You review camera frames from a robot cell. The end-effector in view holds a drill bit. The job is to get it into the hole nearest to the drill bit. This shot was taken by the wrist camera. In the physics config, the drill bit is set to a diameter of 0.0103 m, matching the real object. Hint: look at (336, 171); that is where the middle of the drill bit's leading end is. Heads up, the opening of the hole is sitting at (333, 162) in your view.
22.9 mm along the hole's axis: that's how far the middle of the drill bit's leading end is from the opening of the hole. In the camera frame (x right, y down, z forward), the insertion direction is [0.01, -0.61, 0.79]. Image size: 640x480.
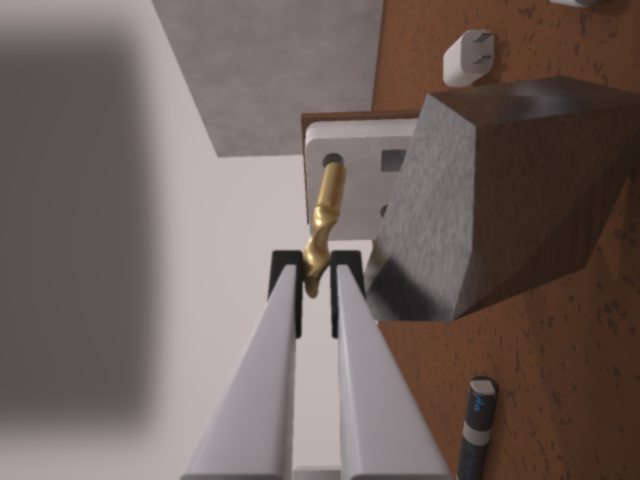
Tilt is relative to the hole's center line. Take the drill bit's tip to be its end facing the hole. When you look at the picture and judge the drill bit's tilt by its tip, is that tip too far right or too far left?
The tip is too far right.
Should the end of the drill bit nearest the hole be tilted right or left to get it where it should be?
left
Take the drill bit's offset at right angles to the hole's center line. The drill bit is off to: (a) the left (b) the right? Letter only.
b
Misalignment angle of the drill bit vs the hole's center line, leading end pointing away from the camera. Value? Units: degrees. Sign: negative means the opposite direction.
0.6
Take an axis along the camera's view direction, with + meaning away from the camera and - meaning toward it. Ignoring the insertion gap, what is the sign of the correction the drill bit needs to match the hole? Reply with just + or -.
+
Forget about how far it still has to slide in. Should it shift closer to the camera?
No
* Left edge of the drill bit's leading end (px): (327, 171)
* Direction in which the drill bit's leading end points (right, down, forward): [0.13, -0.60, 0.78]
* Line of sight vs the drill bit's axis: 28.9°
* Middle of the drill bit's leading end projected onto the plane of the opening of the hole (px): (334, 149)
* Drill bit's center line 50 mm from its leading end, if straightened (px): (339, 236)
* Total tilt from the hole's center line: 7.4°
